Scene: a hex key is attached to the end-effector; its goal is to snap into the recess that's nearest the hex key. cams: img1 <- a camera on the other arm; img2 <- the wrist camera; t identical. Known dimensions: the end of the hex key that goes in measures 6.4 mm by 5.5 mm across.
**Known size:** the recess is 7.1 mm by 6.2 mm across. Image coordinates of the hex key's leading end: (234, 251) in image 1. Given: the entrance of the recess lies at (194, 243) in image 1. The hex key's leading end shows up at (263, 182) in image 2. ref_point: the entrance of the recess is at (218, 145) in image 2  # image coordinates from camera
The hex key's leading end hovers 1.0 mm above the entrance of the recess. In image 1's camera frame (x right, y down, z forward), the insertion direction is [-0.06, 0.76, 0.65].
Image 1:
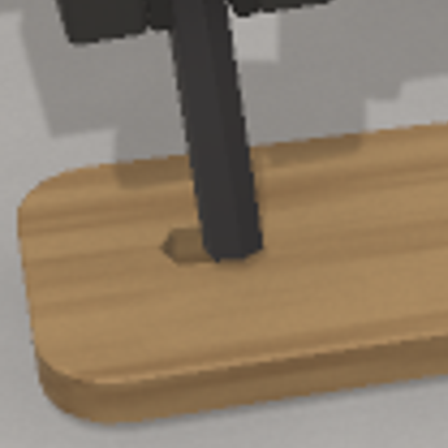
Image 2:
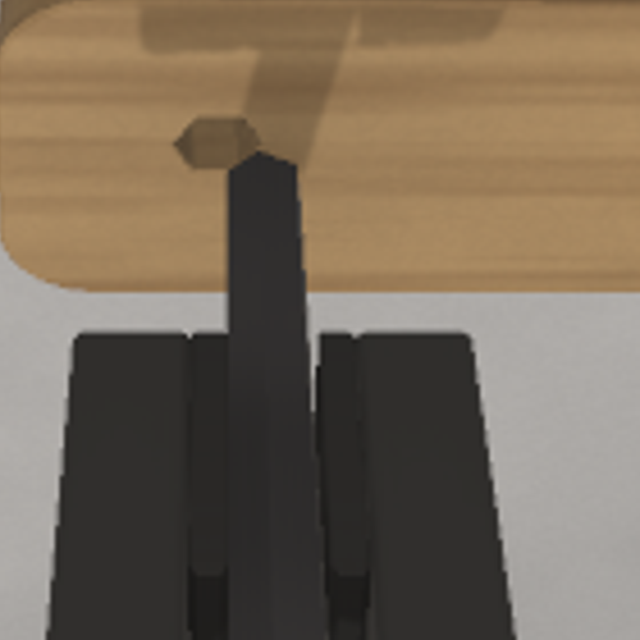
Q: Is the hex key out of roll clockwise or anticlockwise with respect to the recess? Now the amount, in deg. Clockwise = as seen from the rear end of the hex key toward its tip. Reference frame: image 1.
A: 20° clockwise

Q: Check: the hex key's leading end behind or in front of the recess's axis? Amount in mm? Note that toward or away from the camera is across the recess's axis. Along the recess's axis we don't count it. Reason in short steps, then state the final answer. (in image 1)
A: Image 1: tip at (234, 251), recess at (194, 243)
Image 2: tip at (263, 182), recess at (218, 145)
Let g be the gap along the axis, d the offset away from image 1's camera, and s the offset to the right in image 1
s ≈ 4.1 mm
In image 1 it looks -1.1 mm out along the axis: 0.77 g + 0.64 d - 0.01 s = -1.1
In image 2 it looks 3.1 mm out along the axis: 0.76 g - 0.64 d + 0.12 s = 3.1
Solving: g = 1.0 mm, d = -2.9 mm
Answer: 2.9 mm in front

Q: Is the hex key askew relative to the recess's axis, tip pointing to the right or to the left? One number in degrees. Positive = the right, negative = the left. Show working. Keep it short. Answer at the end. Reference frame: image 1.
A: Tip at (234, 251)
20 mm back along its center line: (205, 70)
If it were straight, that would be at (225, 95)
The difference has a component of 17.0 px to the left
At about 10.23 px/mm, that's 17.0 / 10.23 = 1.7 mm
Its rear end leans asin(1.7 / 20) = 5° that way, so its tip points to the right
Answer: 5

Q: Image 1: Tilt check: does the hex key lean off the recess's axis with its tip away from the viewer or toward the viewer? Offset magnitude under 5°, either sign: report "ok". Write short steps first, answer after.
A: If it were straight, the hex key would be seen about 50° from end-on
It's seen about 67° from end-on
Its rear end leans 67 - 50 = 17° away from the viewer, so its tip points toward the viewer
Answer: toward

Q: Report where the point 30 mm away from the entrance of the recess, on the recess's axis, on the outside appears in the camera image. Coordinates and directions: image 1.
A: (175, 4)

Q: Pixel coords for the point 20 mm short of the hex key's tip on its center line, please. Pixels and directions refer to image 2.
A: (269, 341)

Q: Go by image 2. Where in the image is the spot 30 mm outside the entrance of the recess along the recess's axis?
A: (234, 490)

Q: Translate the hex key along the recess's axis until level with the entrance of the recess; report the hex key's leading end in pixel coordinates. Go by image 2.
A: (262, 172)

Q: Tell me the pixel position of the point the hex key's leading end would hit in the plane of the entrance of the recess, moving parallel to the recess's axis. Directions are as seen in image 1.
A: (234, 258)
